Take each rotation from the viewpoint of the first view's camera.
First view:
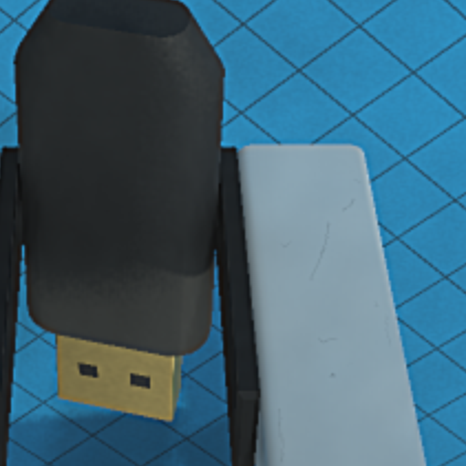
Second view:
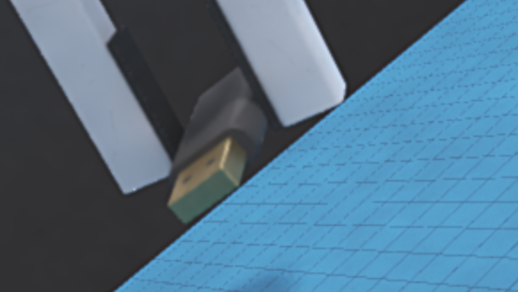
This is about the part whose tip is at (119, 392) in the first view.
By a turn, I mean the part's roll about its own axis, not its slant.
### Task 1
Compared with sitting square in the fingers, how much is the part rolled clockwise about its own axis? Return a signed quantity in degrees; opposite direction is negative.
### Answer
13

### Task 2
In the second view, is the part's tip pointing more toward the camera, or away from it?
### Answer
toward

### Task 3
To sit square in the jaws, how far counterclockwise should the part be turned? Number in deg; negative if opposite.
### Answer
13
